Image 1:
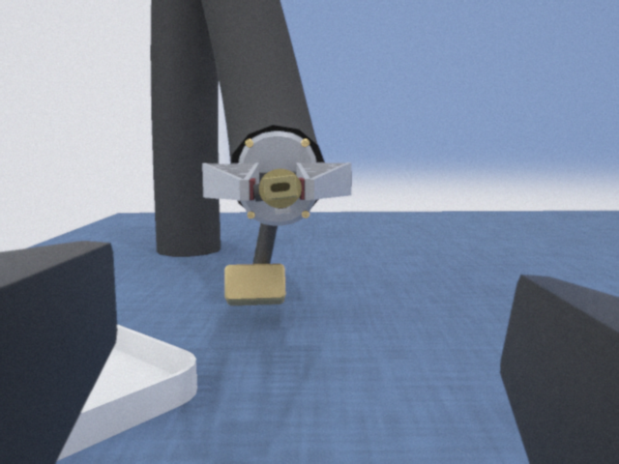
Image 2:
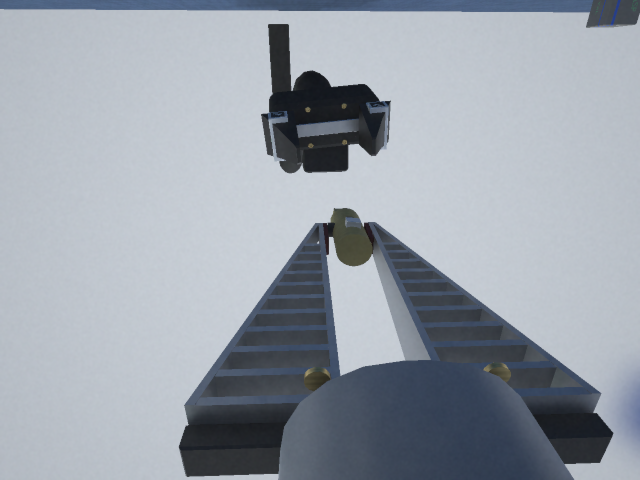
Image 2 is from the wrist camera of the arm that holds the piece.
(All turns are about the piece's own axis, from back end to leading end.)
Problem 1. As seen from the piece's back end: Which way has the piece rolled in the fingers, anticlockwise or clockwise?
clockwise
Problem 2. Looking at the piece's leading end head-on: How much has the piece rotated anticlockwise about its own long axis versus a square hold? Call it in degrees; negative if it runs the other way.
6
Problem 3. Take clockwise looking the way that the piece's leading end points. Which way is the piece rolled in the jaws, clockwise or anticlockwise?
clockwise
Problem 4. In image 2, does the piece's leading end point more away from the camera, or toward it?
away
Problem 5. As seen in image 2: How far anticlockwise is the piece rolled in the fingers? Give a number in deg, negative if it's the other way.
-6
